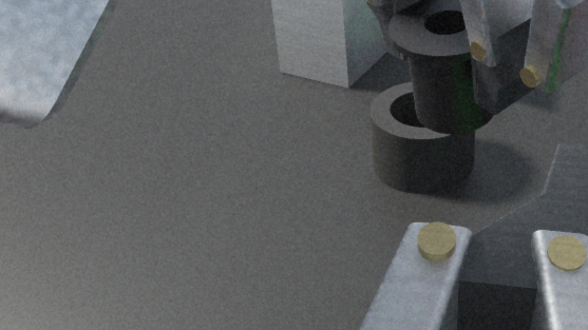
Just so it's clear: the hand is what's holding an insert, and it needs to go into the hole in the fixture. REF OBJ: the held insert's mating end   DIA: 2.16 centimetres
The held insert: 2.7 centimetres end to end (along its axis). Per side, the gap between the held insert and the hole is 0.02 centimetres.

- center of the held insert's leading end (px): (456,107)
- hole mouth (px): (423,108)
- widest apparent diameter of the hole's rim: 67 px
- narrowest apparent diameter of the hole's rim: 36 px
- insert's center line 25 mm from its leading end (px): (448,28)
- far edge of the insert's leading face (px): (455,84)
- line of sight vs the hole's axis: 57°
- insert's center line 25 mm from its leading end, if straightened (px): (457,24)
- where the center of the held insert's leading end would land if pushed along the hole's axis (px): (455,178)
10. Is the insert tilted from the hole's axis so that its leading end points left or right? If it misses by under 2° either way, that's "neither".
right
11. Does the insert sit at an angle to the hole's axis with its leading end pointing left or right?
right
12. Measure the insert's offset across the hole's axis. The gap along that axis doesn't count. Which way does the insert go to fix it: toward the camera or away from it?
Away from the camera, 36.2 mm.
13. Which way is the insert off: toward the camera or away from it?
Toward the camera, 36.2 mm.
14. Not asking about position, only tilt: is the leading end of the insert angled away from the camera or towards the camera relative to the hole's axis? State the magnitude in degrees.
away, 5°
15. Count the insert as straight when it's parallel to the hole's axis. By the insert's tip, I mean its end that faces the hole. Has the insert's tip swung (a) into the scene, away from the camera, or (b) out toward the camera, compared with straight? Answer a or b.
a
